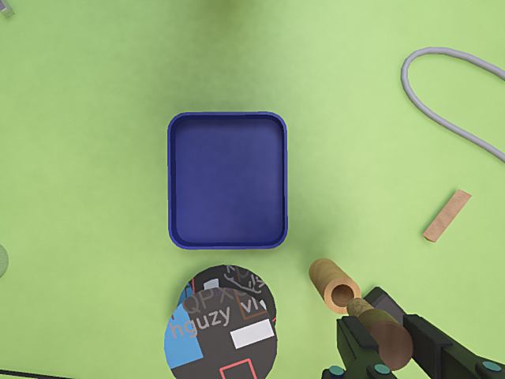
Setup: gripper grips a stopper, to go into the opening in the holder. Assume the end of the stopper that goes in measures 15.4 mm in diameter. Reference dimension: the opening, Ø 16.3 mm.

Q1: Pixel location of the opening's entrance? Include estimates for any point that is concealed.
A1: (342, 295)
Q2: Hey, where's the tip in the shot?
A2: (358, 309)
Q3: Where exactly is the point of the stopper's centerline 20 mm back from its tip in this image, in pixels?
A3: (368, 322)
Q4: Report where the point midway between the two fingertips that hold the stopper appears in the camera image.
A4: (379, 332)
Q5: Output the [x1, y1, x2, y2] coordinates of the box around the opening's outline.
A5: [331, 284, 354, 307]
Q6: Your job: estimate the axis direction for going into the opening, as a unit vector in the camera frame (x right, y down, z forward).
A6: [0.00, -0.01, 1.00]
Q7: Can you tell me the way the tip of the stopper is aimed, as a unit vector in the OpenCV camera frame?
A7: [0.10, 0.08, 0.99]
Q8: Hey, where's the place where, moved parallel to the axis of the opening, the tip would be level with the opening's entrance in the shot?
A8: (343, 292)
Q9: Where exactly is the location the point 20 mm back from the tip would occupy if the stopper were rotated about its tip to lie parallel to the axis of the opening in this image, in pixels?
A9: (372, 326)
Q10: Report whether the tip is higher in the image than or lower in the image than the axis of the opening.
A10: Higher
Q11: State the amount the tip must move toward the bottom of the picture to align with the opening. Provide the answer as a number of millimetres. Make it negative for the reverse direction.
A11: 2.2
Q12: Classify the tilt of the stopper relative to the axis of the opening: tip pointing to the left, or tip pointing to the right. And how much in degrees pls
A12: 6° right
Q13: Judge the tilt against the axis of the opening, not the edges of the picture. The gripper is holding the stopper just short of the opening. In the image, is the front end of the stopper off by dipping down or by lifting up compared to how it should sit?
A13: down
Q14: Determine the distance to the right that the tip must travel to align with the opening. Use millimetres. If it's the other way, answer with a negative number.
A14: -0.9
